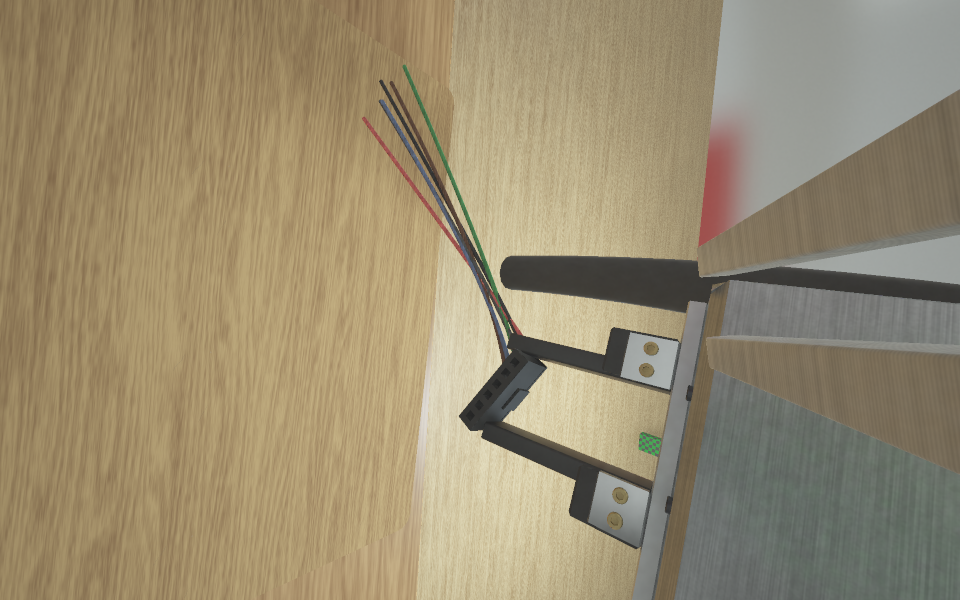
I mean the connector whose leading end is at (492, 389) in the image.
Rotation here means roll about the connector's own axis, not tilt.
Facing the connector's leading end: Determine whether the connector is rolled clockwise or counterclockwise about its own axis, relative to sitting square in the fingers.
clockwise

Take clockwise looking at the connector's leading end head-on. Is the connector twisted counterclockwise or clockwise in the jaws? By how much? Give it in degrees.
26 degrees clockwise

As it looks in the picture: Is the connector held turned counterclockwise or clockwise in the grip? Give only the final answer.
clockwise

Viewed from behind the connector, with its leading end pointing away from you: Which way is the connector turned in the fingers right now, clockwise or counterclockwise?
counterclockwise
